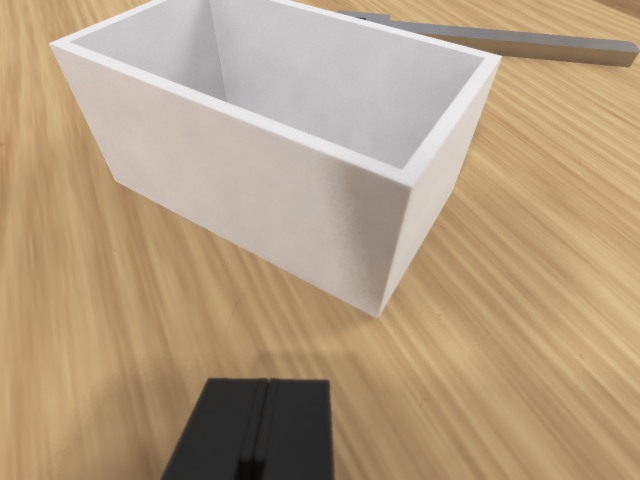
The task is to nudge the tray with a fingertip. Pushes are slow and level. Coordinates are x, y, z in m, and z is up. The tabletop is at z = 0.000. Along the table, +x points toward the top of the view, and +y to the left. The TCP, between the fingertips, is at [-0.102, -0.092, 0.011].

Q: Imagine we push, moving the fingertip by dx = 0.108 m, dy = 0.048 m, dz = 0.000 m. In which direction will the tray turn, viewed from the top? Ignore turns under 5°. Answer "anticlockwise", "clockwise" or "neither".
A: clockwise

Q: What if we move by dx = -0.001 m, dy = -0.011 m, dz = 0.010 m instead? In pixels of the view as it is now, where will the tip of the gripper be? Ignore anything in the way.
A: [318, 407]

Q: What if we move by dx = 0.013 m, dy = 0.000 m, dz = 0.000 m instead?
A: [273, 363]
